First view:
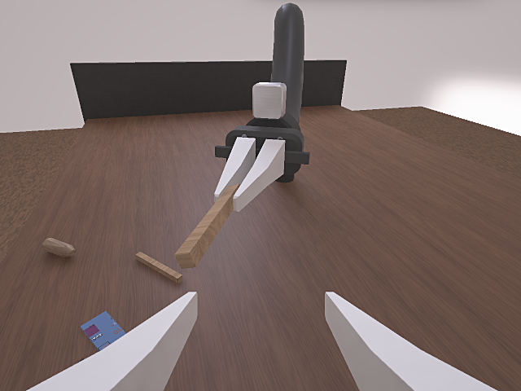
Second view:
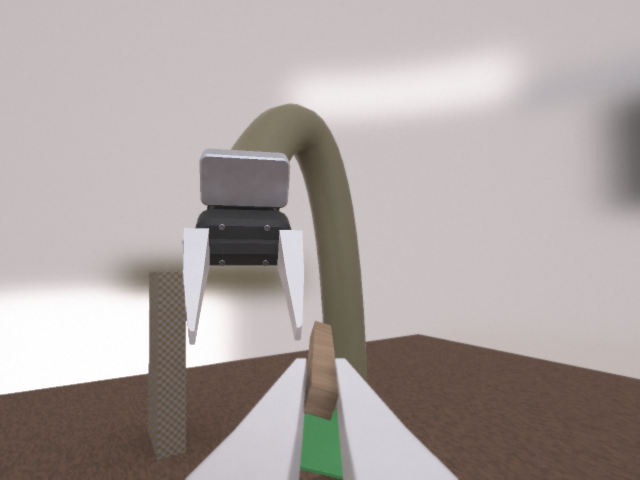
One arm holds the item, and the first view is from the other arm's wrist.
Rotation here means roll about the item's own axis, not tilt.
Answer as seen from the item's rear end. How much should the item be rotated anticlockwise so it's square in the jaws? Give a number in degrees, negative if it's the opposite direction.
18
